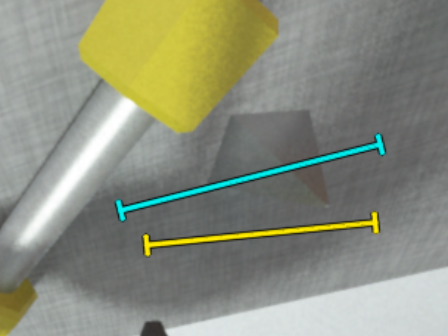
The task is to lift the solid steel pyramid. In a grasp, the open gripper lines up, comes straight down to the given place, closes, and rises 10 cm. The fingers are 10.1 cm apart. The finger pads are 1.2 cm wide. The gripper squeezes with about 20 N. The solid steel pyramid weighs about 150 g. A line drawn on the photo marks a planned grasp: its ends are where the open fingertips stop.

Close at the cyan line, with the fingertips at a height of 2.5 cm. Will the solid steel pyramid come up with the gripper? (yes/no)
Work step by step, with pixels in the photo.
Open fingertips: (120, 210) and (380, 144)
Way in: clear.
The fingers overlap it by 2.5 cm from their tips.
Width at the pads: 1.7 cm
Once gripped, the pads press on it about 20° from head-on.
Weight: about 150 g
Center of mass: (270, 161), 0.3 cm horizontally from the middle of where it's gripped
The pads can hold that.
Answer: yes
